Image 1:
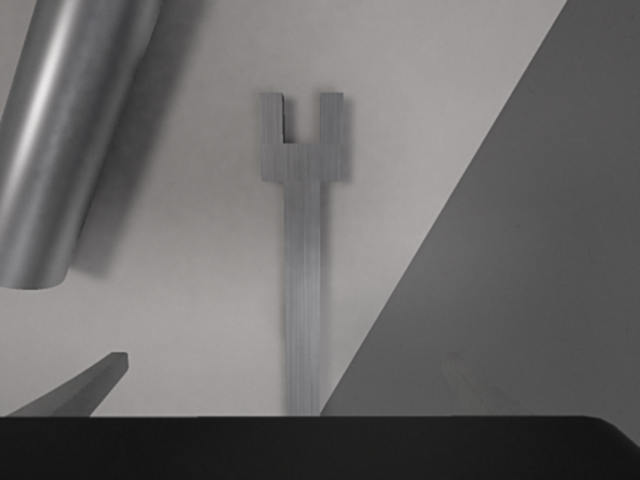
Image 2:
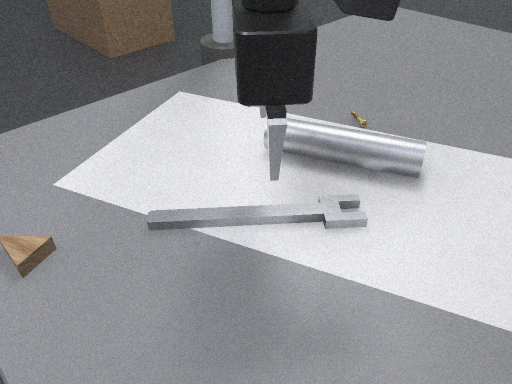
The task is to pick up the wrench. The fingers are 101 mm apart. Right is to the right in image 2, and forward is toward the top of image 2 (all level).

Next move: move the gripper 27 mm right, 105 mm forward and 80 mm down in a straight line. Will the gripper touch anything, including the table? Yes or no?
Yes
